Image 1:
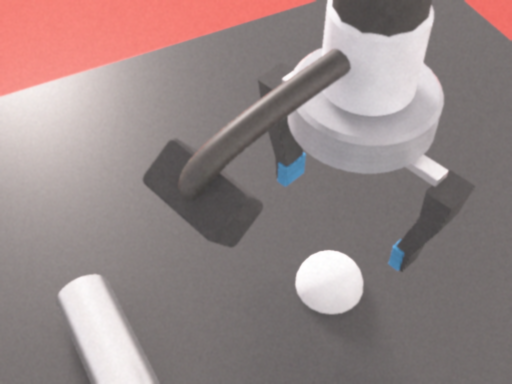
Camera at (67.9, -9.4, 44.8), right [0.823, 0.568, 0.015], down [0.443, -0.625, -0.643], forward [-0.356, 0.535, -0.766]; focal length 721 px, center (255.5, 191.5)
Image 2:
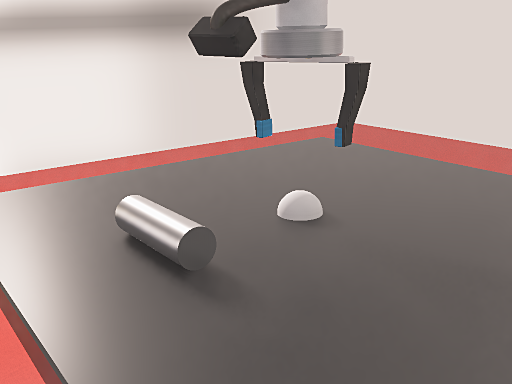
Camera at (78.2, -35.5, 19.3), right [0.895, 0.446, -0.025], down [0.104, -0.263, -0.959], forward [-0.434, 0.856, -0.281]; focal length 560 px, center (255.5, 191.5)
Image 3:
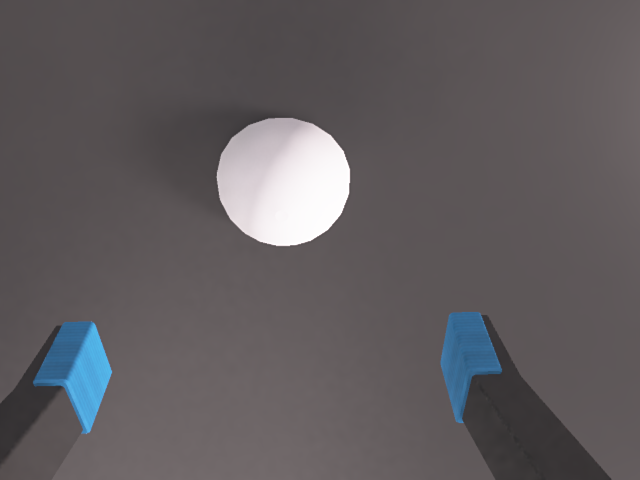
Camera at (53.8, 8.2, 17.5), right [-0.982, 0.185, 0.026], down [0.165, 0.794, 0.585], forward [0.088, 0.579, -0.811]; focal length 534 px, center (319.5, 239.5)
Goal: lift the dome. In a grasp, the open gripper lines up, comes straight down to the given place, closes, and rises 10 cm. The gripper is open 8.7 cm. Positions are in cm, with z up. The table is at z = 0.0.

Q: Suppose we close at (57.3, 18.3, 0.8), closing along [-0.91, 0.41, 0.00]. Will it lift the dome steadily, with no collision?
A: Yes
